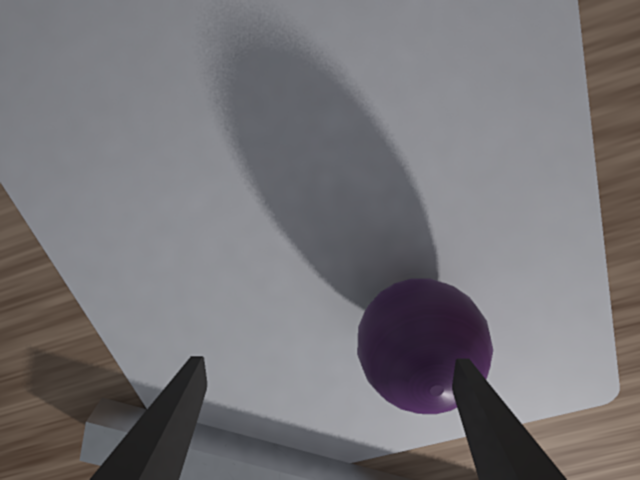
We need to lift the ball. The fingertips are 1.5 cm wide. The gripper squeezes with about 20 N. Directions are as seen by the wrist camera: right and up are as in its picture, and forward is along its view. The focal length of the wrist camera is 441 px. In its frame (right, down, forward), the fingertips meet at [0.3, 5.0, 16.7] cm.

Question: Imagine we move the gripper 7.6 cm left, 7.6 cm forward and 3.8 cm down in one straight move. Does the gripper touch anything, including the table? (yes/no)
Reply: no
